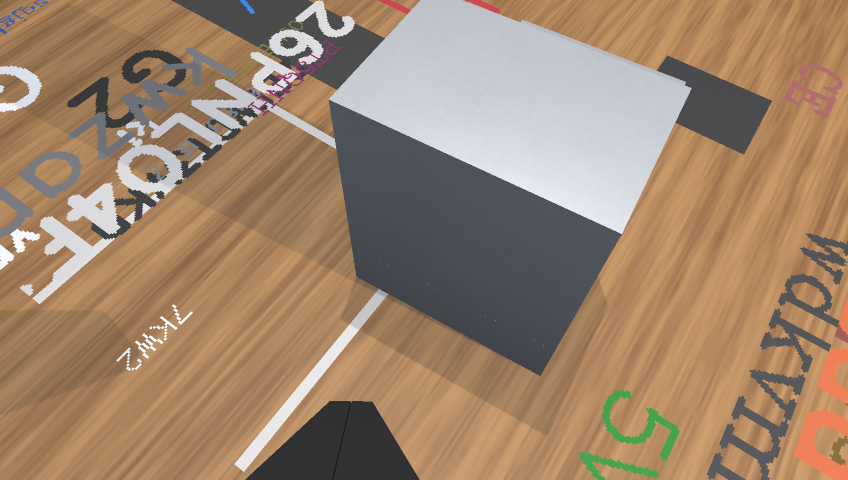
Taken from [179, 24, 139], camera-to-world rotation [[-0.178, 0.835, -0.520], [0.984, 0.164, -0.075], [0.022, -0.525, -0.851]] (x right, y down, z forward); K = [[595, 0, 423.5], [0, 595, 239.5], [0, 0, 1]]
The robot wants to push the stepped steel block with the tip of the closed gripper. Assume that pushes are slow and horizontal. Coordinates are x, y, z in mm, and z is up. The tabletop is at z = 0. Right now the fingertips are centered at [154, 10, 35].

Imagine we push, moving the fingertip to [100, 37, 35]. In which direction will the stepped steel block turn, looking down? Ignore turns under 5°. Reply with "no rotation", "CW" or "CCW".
CCW

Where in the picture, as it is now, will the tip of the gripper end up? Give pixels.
[534, 198]

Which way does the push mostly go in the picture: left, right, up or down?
up

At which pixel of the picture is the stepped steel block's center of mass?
[514, 175]

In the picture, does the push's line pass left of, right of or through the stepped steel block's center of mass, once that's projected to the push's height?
Right of it
